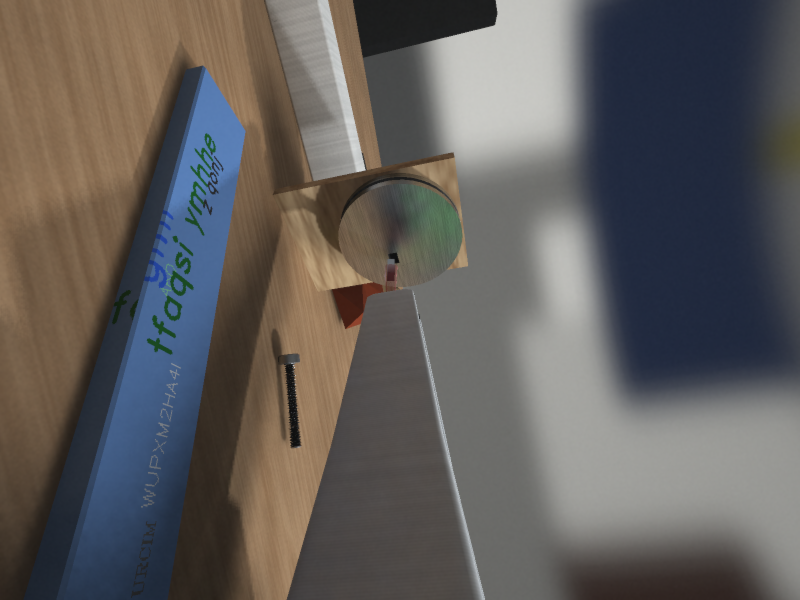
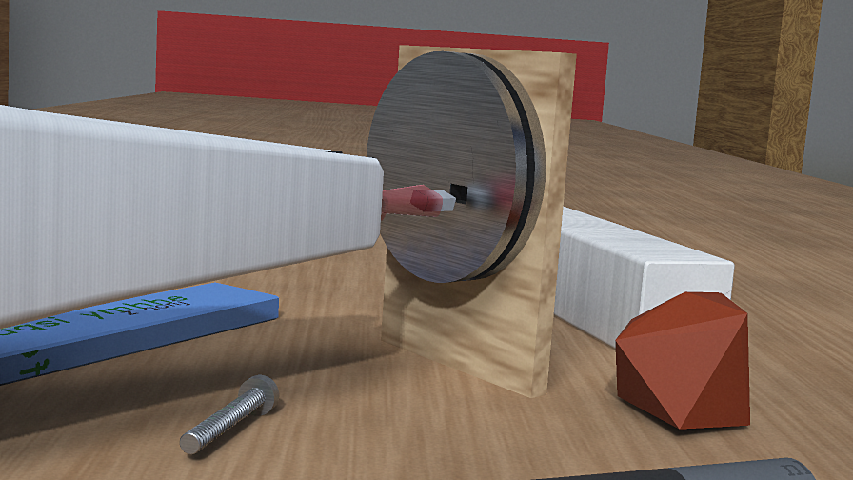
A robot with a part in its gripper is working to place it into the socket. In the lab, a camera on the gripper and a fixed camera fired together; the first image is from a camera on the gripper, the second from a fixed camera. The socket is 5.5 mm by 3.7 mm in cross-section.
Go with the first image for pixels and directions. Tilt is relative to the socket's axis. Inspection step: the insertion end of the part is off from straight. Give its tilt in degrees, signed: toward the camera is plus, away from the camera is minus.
3°
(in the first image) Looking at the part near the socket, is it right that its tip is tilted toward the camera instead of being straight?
Yes
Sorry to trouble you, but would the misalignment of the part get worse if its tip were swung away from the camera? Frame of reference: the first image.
No
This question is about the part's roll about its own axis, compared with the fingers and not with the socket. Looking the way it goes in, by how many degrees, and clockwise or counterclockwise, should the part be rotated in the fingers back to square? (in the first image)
It should be rotated 16° counterclockwise back to square.
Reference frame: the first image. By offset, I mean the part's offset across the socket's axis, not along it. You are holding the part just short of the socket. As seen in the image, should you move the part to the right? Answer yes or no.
Yes
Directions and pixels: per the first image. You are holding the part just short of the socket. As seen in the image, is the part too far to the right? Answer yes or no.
No
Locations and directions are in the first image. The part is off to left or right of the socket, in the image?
Left
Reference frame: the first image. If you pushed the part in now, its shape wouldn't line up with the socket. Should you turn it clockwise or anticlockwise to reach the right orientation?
Turn it anticlockwise.
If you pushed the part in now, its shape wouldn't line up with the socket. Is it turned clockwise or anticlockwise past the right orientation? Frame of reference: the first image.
It's turned clockwise past it.
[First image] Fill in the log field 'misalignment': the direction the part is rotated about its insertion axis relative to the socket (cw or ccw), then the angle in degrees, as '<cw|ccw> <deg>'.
cw 16
